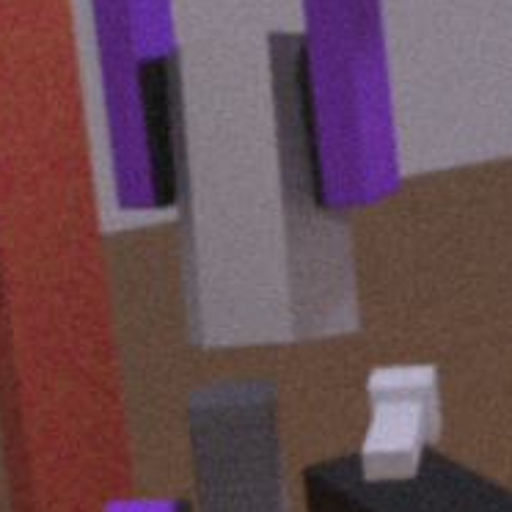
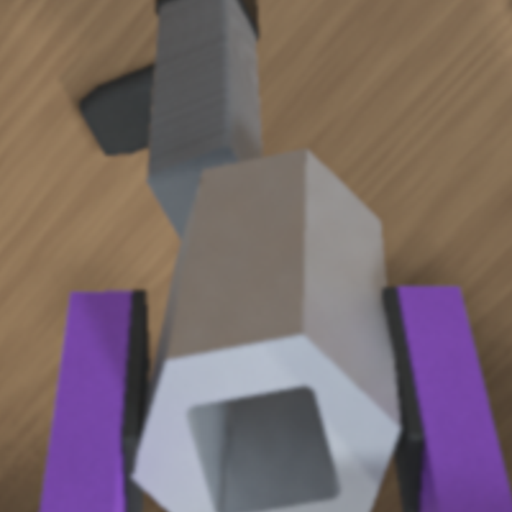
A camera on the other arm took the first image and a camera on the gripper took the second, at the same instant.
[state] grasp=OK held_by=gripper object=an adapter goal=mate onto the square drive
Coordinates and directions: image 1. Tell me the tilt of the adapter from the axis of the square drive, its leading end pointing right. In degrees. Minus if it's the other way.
-2
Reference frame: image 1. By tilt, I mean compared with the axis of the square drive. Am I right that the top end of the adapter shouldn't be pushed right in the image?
Yes
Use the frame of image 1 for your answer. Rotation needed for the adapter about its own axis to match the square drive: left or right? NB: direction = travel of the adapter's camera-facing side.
Right
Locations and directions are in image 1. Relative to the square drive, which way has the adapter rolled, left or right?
Left
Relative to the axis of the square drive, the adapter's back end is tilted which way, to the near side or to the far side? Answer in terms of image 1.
Far side
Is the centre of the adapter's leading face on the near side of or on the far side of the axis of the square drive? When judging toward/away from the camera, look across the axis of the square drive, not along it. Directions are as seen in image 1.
Near side
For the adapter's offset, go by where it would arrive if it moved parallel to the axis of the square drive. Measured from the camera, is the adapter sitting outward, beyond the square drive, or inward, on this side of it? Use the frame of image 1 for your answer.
Inward
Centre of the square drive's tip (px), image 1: (231, 393)
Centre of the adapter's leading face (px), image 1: (272, 339)
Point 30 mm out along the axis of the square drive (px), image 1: (208, 206)
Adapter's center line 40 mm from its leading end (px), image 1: (250, 79)
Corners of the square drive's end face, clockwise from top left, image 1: (197, 384), (275, 377), (266, 402), (184, 409)
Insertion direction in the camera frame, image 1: [0.11, 0.99, 0.13]
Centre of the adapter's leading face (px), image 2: (276, 240)
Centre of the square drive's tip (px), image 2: (206, 196)
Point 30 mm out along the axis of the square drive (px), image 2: (205, 347)
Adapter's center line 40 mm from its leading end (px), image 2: (265, 420)
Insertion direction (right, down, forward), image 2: [0.00, -0.43, 0.90]
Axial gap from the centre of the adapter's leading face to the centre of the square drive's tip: 9.2 mm
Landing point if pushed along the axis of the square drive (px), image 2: (273, 199)
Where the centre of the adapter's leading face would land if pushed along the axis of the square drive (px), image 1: (279, 397)
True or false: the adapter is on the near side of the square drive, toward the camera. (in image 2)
False
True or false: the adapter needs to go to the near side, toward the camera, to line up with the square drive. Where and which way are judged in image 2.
True
